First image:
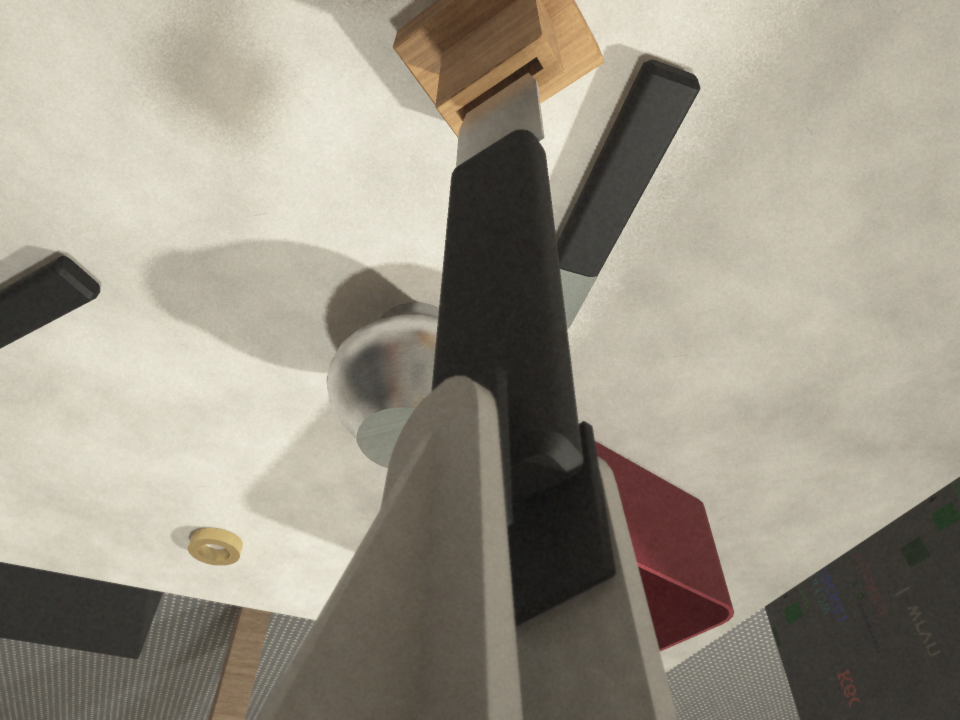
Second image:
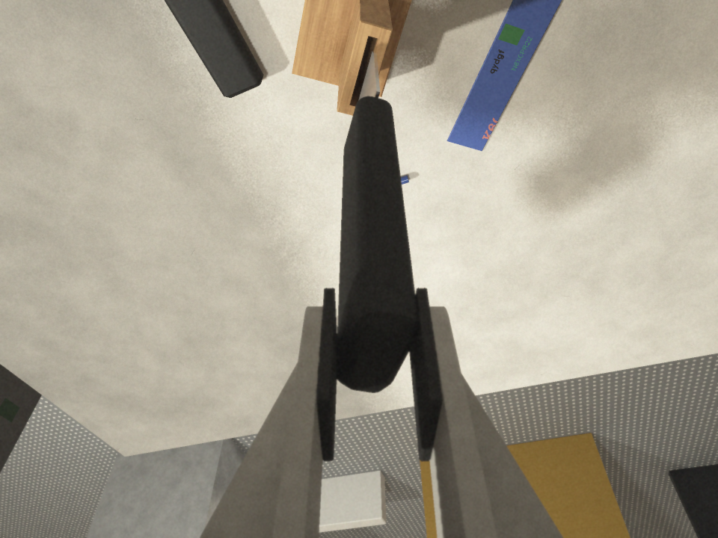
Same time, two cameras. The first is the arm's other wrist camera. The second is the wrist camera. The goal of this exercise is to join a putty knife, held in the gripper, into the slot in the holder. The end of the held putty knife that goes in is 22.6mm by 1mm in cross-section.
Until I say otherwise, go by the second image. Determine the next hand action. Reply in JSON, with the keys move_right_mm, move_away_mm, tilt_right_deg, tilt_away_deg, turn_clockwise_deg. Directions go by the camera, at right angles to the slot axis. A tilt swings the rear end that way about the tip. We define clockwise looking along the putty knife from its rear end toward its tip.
{"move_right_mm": -0.7, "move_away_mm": -0.2, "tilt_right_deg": 0, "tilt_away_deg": 1, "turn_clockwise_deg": 0}
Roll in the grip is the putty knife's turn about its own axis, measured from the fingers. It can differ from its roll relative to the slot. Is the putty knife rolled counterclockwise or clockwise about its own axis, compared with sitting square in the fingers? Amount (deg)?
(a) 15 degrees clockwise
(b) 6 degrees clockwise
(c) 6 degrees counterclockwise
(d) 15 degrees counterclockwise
a
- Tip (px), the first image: [497, 94]
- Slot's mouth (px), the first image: [498, 90]
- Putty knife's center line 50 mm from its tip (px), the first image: [498, 195]
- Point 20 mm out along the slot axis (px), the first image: [499, 123]
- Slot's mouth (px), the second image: [363, 73]
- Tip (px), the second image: [365, 78]
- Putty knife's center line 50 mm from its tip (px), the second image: [368, 150]
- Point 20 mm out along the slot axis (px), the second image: [363, 97]
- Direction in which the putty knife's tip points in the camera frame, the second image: [-0.01, -0.67, 0.74]
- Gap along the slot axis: 4 mm
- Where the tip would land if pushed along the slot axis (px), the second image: [365, 73]
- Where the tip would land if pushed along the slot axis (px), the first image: [497, 88]
